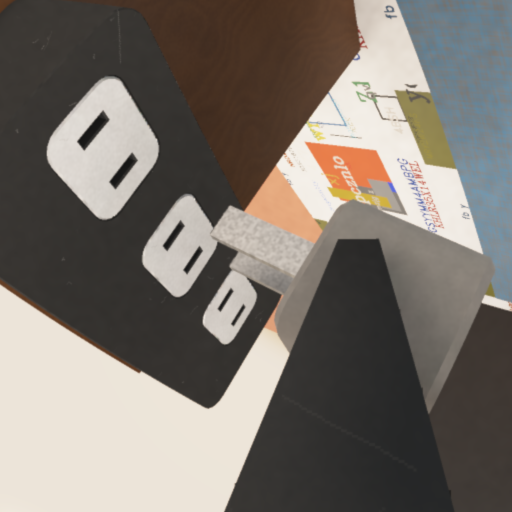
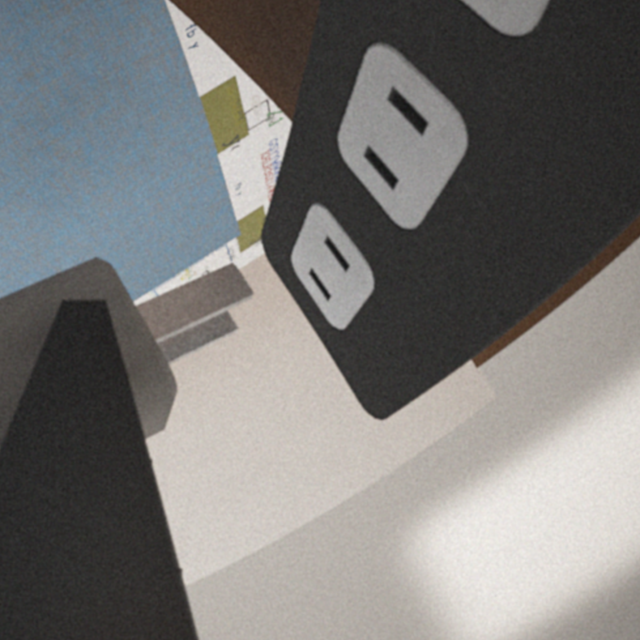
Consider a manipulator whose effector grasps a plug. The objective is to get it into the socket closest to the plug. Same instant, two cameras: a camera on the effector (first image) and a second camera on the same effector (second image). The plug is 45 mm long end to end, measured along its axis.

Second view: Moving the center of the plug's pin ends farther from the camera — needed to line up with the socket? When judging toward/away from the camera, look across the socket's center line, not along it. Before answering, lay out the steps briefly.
The second view: leading end at (236, 298), socket at (327, 269)
The first view: leading end at (229, 238), socket at (109, 151)
Let g be the gap along the axis, d the offset away from the second view's camera, and s the offset downward in the second view
s ≈ -2.9 mm
In the second view it looks 15.7 mm out along the axis: 0.87 g + 0.49 d + 0.01 s = 15.7
In the first view it looks 25.9 mm out along the axis: 0.69 g - 0.54 d - 0.48 s = 25.9
Solving: g = 25.4 mm, d = -13.0 mm
Answer: Yes
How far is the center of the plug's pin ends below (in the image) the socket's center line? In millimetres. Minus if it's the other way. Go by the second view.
-2.9
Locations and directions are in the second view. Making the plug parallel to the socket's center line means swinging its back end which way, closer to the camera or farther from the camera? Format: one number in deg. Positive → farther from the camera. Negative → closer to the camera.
3
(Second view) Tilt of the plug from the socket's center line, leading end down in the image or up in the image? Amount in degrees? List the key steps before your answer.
Leading end at (236, 298)
30 mm back along its center line: (71, 374)
If it were straight, that would be at (72, 378)
The difference has a component of 3.6 px up in the image
At about 6.42 px/mm, that's 3.6 / 6.42 = 0.6 mm
Its back end leans asin(0.6 / 30) = 1° that way, so its leading end points down in the image
Answer: Down, 1°
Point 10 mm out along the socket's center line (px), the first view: (144, 165)
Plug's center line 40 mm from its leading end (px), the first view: (432, 334)
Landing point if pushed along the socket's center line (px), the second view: (351, 240)
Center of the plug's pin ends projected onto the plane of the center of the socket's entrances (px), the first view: (134, 195)
